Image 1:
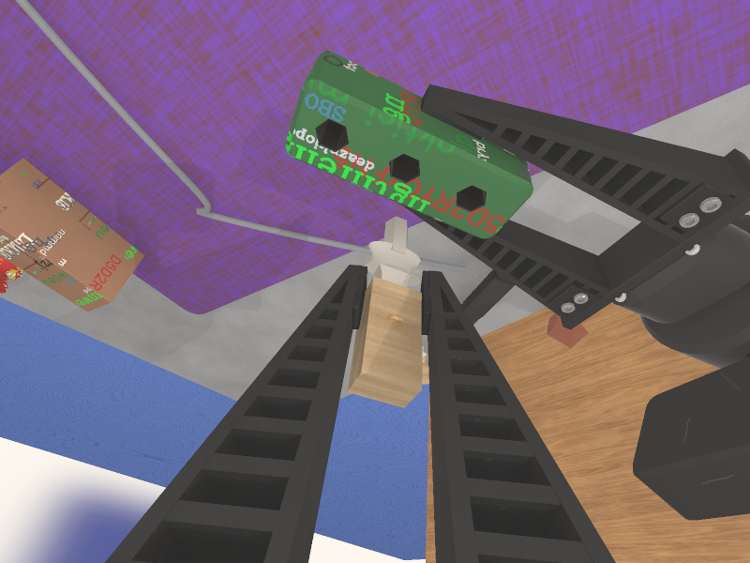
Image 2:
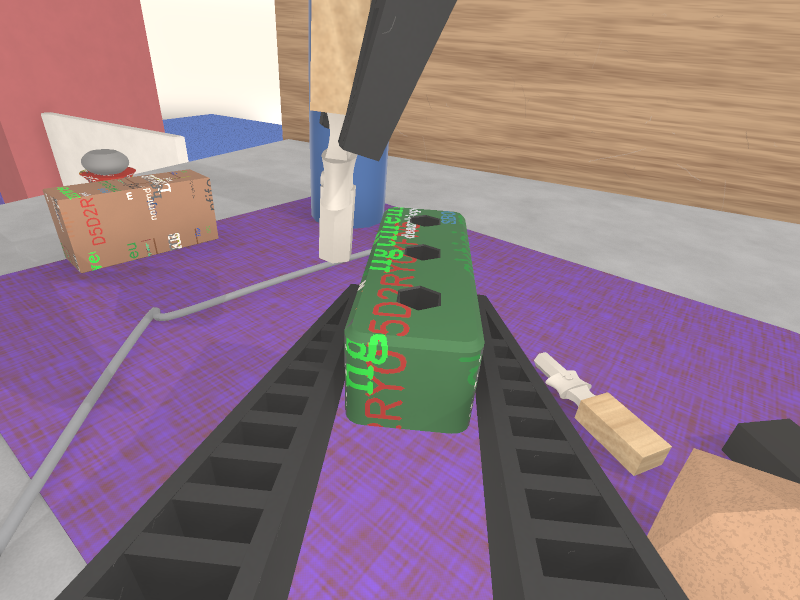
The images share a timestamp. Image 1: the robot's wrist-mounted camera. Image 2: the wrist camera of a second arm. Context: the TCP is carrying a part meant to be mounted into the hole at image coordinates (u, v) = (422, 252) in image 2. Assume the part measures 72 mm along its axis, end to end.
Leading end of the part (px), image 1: (397, 225)
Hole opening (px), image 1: (404, 168)
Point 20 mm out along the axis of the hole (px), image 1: (400, 204)
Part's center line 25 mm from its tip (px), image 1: (393, 269)
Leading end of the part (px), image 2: (335, 256)
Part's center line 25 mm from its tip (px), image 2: (339, 163)
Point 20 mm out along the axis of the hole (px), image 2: (428, 183)
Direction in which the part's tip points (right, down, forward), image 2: [-0.12, 0.86, 0.50]
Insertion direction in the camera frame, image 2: [-0.05, 0.86, 0.50]
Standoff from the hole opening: 0.4 mm
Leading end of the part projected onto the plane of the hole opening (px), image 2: (335, 257)
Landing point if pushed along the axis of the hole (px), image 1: (397, 224)
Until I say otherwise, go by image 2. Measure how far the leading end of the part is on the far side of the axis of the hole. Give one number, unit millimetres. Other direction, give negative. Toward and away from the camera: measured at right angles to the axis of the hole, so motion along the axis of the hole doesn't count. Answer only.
-6.2
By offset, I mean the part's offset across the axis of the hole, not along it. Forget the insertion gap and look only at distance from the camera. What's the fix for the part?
Move it away from the camera.
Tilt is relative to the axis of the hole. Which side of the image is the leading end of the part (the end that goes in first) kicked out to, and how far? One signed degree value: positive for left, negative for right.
4°
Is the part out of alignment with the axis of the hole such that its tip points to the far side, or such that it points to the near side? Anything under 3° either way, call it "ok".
ok
